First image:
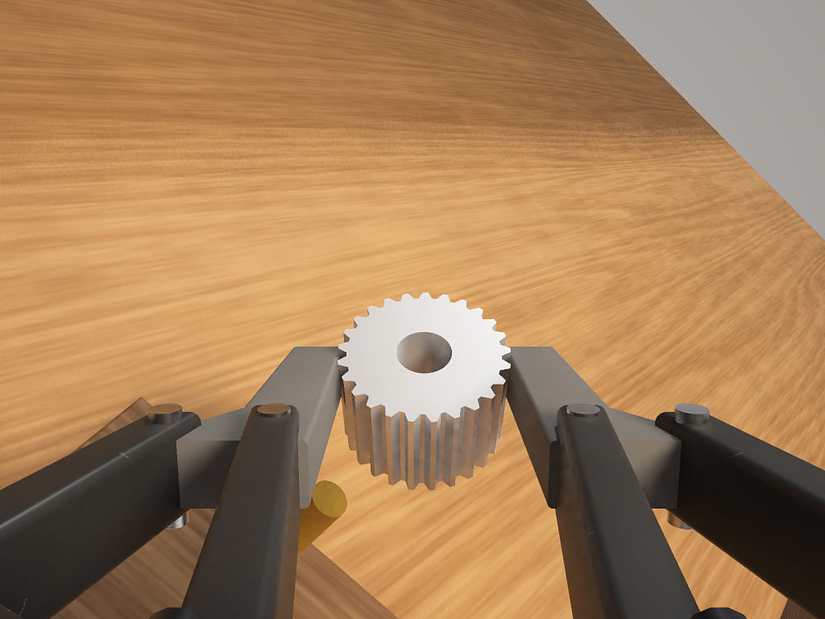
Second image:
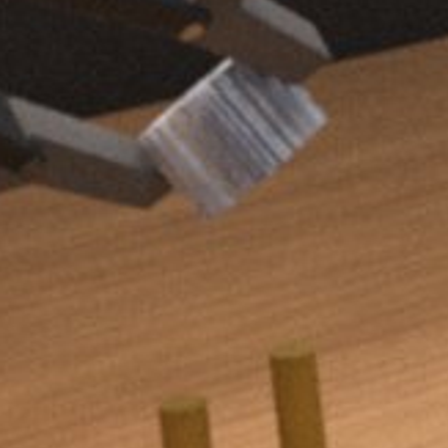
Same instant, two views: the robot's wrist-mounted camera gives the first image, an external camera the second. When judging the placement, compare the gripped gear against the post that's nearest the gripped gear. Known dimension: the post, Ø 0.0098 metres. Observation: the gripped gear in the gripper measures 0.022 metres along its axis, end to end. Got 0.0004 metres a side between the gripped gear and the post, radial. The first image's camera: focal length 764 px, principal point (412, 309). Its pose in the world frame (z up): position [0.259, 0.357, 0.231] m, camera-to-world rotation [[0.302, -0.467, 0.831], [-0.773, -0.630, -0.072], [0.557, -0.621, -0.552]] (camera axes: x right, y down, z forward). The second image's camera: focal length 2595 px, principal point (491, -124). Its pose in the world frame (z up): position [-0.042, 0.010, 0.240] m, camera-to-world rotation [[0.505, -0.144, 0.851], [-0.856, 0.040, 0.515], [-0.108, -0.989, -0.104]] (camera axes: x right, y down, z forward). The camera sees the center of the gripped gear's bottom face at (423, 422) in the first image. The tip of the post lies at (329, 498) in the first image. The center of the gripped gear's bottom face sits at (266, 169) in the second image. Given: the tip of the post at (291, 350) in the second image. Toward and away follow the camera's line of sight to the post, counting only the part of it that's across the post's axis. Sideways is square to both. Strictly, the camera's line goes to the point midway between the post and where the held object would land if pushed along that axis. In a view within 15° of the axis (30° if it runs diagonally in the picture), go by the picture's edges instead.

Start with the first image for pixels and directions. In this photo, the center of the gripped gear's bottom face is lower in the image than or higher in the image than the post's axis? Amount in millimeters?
2.2 mm lower
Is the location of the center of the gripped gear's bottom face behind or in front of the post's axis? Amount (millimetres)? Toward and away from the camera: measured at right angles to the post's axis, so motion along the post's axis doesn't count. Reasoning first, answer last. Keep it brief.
The first image: leading end at (423, 422), post at (329, 498)
The second image: leading end at (266, 169), post at (291, 350)
Let g be the gap along the axis, d the offset away from the first image's camera, and s the offset downward in the first image
s ≈ 2.2 mm
In the first image it looks 24.6 mm out along the axis: 0.67 g + 0.74 d - 0.01 s = 24.6
In the second image it looks 37.3 mm out along the axis: 0.96 g + 0.18 d - 0.21 s = 37.3
Solving: g = 39.9 mm, d = -2.8 mm
=> 2.8 mm in front
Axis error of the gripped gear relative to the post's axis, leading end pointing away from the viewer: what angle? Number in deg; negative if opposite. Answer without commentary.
23
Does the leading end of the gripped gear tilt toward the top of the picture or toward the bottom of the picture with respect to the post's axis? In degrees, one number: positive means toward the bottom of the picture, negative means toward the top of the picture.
26
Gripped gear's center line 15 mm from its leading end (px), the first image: (423, 376)
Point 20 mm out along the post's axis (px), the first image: (373, 456)
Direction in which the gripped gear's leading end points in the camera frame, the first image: [0.00, 0.71, 0.70]
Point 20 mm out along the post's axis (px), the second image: (280, 258)
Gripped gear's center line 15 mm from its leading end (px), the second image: (219, 114)
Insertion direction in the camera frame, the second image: [0.11, 0.99, 0.10]
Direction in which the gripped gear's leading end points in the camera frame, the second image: [0.64, 0.76, 0.04]
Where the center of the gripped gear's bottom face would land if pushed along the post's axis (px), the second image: (288, 356)
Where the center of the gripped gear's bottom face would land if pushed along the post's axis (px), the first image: (329, 511)
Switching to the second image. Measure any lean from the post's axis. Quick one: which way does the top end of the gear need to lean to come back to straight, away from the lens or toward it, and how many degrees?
Toward the lens, 7°
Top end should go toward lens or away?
toward
